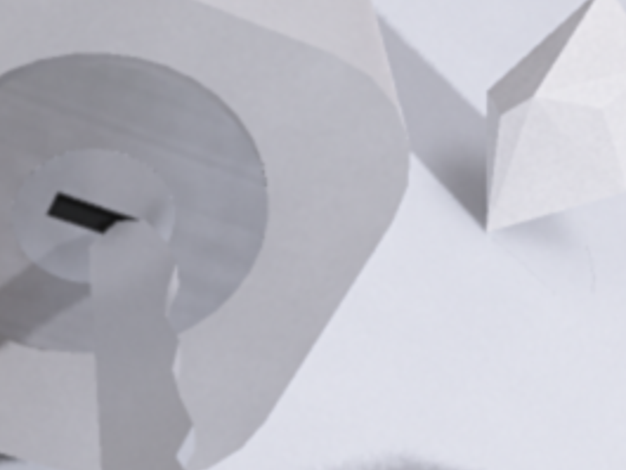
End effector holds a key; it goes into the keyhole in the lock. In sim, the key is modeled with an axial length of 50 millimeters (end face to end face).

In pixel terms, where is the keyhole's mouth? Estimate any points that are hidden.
(93, 217)
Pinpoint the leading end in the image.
(132, 232)
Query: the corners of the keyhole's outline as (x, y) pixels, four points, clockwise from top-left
(57, 190), (141, 219), (128, 243), (45, 215)
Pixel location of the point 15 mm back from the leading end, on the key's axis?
(141, 350)
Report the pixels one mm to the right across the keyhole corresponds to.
12.6
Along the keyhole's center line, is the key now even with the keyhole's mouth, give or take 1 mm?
yes
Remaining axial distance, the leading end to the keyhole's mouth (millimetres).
0.1 mm
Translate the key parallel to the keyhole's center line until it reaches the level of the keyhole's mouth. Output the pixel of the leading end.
(132, 231)
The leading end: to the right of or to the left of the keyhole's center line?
right
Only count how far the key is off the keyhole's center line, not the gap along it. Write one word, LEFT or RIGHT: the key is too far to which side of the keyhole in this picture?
RIGHT
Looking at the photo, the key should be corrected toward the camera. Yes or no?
Yes
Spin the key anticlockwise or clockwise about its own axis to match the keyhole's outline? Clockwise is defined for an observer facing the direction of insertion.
clockwise
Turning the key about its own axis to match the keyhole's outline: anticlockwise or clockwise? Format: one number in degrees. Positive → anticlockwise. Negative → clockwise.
-28
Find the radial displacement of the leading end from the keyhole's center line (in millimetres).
3.4 mm
